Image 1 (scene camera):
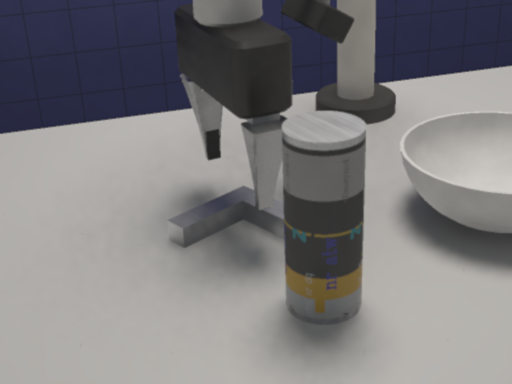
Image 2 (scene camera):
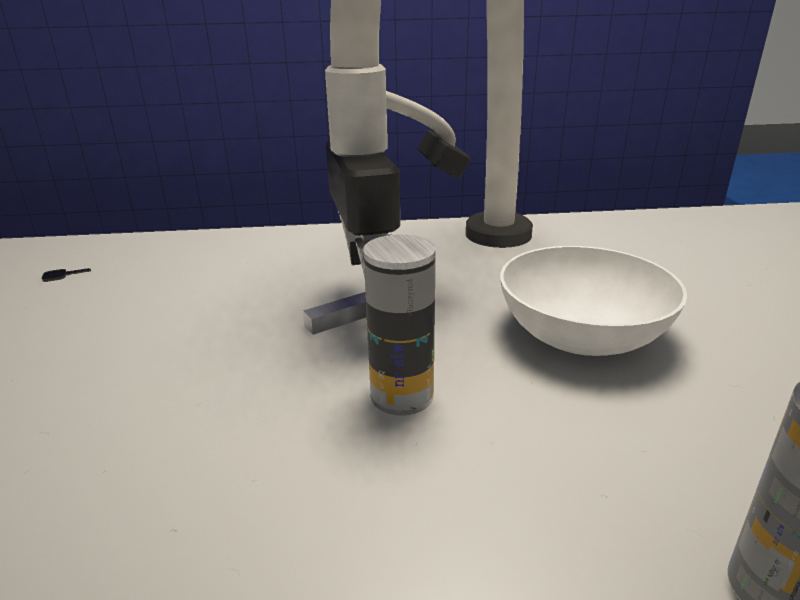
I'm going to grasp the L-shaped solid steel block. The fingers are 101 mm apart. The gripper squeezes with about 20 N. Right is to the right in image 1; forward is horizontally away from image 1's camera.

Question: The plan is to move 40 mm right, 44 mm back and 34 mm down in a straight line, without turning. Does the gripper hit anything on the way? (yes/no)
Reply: yes
